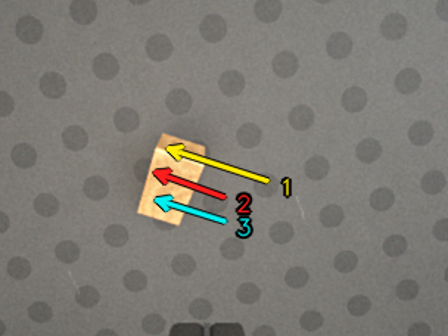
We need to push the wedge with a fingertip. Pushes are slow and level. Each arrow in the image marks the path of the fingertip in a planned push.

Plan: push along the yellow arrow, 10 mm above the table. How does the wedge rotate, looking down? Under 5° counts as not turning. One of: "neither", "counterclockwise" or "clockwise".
counterclockwise
